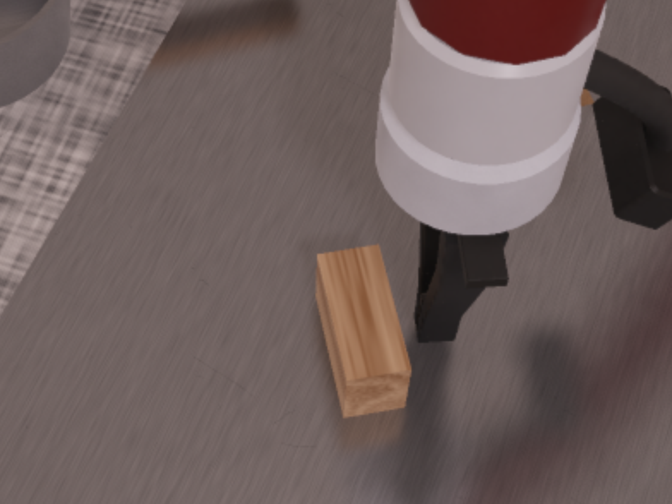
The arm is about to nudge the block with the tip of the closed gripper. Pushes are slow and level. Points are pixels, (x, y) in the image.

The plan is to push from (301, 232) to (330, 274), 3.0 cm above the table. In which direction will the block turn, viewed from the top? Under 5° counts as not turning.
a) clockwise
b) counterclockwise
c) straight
c
